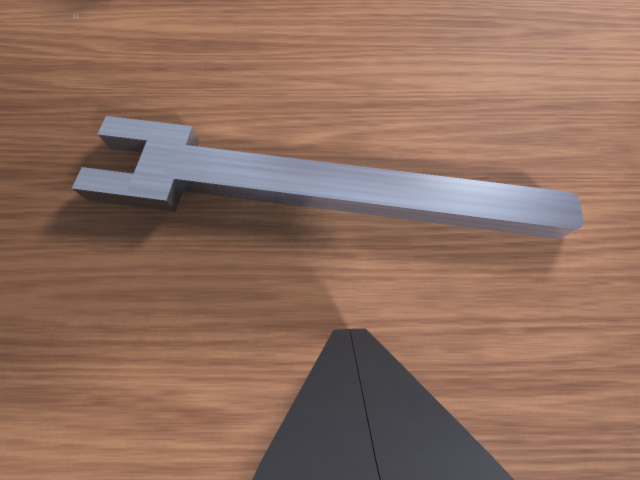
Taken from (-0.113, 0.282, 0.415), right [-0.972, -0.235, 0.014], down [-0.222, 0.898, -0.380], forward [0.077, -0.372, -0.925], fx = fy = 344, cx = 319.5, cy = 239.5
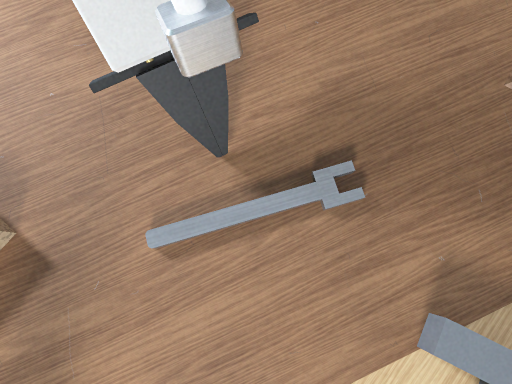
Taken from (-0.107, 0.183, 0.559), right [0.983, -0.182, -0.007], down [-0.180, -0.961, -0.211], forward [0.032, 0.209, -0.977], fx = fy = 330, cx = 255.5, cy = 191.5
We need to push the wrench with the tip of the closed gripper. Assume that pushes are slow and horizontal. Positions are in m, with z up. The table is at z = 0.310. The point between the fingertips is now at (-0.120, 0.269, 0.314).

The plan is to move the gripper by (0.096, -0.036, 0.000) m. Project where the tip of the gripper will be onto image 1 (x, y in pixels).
(96, 164)

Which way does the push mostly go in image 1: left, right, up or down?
left

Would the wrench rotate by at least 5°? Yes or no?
Yes
